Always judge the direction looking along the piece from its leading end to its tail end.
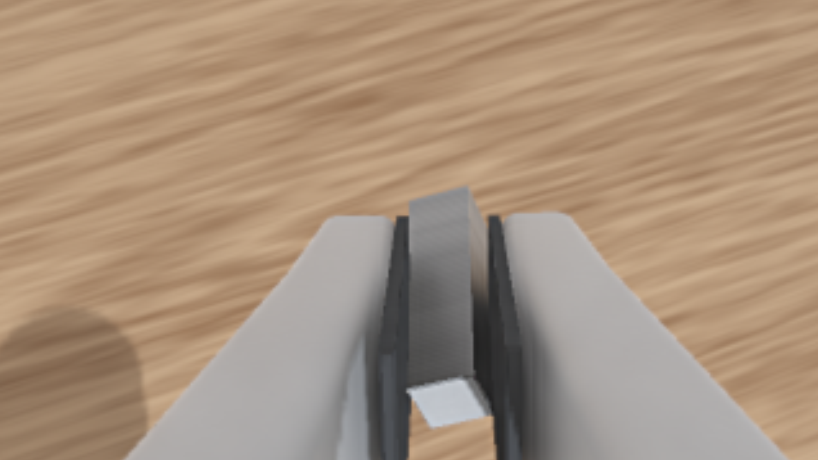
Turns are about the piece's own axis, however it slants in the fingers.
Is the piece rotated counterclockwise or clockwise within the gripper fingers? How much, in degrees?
19° clockwise

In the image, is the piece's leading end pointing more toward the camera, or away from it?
away

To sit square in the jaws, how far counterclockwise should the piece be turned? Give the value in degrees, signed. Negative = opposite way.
19
